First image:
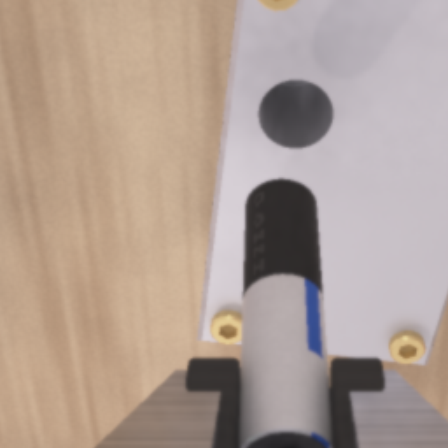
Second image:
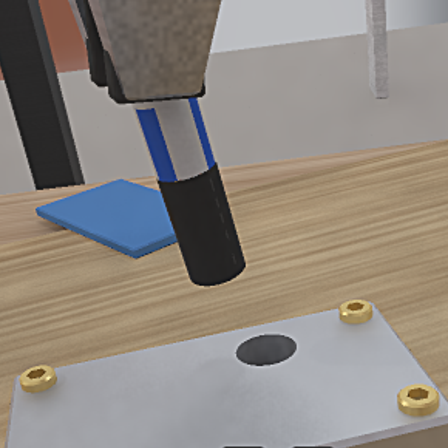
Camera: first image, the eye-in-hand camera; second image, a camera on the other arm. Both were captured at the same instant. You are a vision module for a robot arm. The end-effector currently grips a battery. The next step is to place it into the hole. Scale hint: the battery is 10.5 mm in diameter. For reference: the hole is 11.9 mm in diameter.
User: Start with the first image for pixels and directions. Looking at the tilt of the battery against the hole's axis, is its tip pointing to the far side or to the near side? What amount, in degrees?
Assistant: near side, 7 degrees
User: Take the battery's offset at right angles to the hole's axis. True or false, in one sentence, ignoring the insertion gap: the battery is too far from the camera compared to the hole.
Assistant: True, it is too far from the camera.
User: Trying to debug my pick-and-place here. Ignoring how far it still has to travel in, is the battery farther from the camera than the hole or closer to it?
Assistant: Farther
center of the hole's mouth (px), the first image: (295, 115)
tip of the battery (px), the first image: (281, 205)
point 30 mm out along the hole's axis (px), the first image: (299, 217)
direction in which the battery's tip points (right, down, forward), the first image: [-0.02, -0.68, 0.73]
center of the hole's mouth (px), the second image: (266, 349)
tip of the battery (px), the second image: (218, 272)
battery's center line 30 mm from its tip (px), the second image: (167, 109)
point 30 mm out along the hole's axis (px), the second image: (244, 200)
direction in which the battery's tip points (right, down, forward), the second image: [0.23, 0.80, 0.56]
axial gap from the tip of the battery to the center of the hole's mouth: 17.1 mm
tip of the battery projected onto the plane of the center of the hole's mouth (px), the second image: (232, 353)
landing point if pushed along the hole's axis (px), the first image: (280, 150)
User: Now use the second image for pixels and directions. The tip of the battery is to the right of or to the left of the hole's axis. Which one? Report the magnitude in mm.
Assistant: left, 6.6 mm
